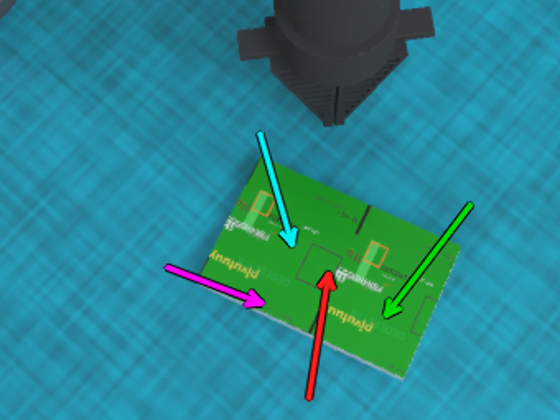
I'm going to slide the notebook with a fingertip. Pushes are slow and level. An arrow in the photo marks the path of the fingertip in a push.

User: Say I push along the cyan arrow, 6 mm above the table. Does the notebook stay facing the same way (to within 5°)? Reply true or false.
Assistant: false
